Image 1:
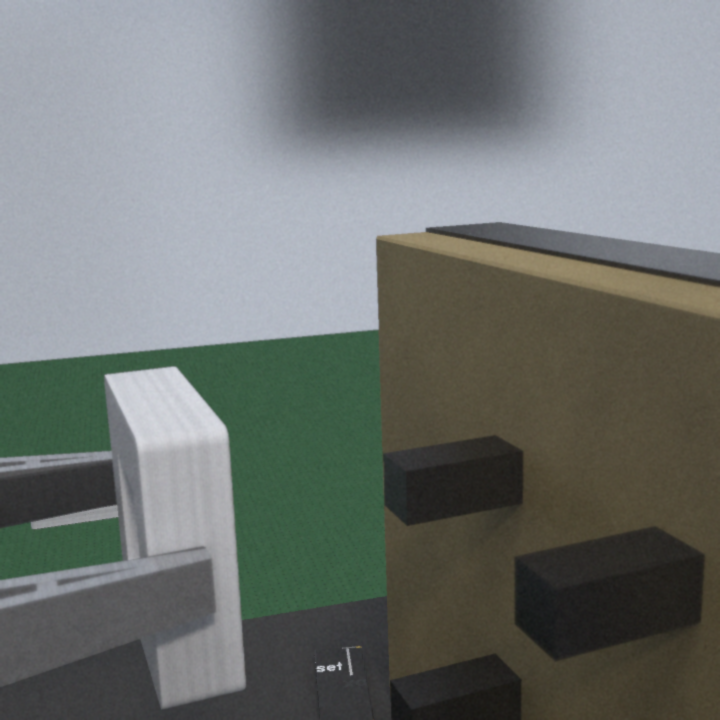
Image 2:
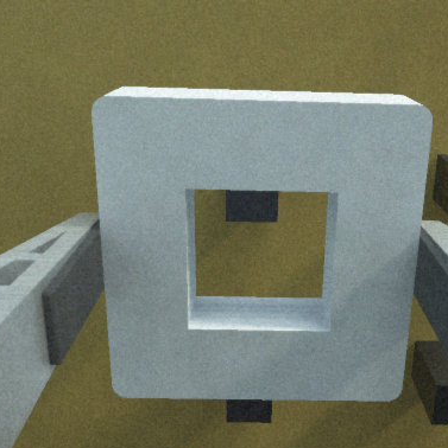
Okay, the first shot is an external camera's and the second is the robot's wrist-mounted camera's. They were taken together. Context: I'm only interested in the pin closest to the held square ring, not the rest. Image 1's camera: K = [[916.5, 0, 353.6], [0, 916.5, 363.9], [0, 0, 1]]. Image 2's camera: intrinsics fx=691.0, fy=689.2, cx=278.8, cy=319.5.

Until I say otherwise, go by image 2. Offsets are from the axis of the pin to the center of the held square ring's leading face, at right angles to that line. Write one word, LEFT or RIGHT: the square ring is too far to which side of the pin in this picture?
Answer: RIGHT
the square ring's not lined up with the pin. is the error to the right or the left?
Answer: to the right
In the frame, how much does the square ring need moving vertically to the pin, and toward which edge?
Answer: 3 mm, toward the bottom edge
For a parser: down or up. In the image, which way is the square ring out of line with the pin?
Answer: up
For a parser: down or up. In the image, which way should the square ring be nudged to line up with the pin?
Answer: down
